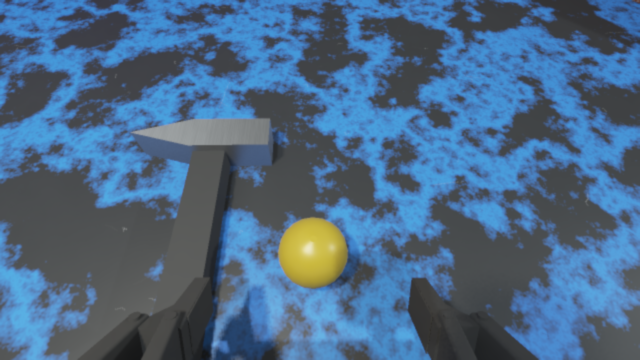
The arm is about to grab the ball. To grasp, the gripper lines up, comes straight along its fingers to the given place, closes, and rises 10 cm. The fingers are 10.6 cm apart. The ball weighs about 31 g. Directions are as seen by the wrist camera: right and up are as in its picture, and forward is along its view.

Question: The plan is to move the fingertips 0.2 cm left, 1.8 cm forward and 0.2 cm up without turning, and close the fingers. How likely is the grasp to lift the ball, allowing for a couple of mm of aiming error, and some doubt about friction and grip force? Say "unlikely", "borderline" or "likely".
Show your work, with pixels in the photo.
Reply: Open fingertips: (219, 279) and (397, 279)
Their height above the table: 3.7 cm
Way in: clear.
Between the pads: nothing. They close 0.2 cm short of it.
Answer: unlikely

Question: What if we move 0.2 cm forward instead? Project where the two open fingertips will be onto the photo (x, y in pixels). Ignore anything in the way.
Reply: (213, 293) and (408, 293)

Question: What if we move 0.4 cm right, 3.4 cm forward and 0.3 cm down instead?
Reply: (237, 279) and (400, 279)

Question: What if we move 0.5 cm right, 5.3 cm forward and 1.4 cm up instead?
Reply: (246, 245) and (394, 246)

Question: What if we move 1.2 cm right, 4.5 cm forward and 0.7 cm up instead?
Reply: (253, 259) and (406, 259)

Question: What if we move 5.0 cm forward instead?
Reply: (237, 267) and (388, 267)

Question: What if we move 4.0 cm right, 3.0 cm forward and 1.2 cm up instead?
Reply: (291, 257) and (457, 257)

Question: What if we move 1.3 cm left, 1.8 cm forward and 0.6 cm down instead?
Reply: (199, 293) and (378, 293)
